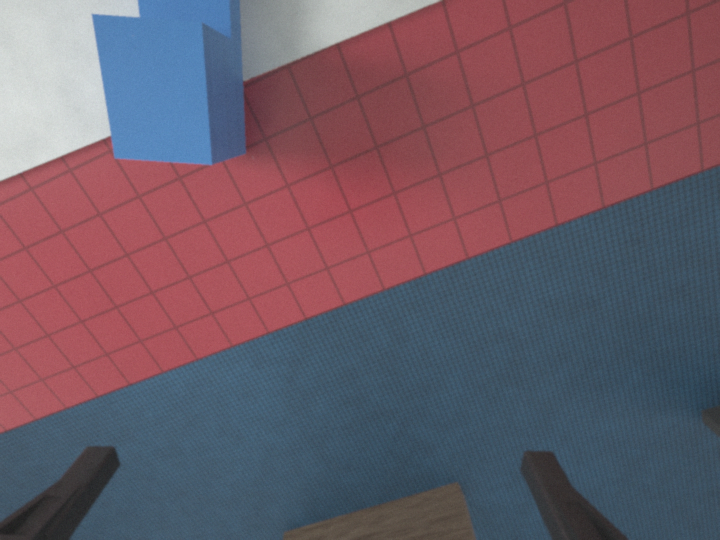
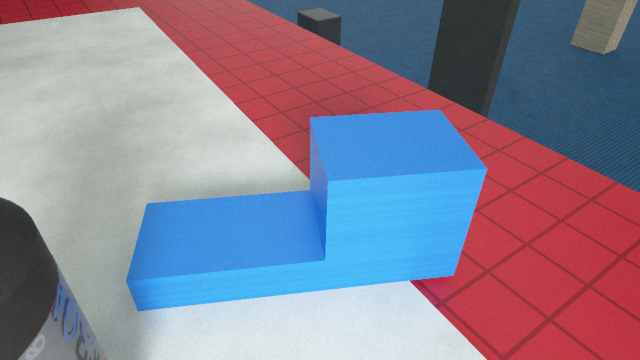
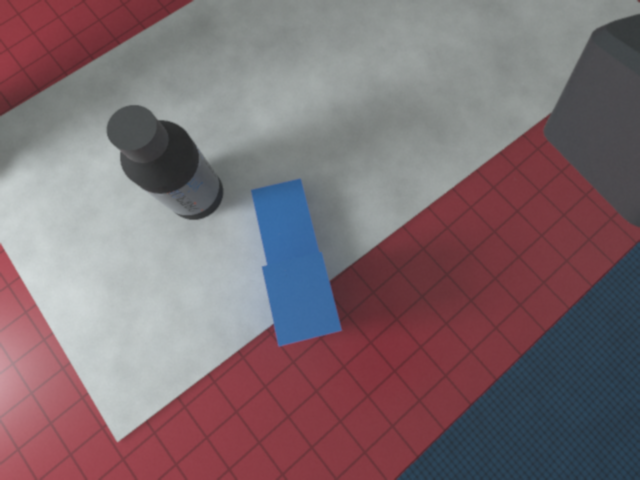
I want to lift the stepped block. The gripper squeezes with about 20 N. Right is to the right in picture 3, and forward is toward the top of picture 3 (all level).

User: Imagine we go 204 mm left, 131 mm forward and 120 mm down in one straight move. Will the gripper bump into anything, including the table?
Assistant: Yes
